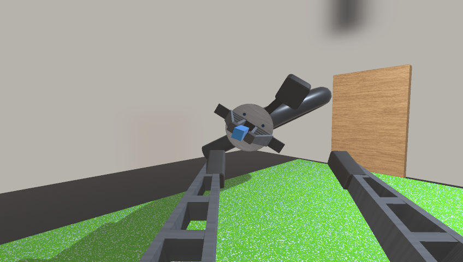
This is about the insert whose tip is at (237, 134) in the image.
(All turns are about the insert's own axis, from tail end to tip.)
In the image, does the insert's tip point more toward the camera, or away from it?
toward
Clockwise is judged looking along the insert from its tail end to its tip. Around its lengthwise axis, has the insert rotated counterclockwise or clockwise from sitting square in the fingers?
clockwise
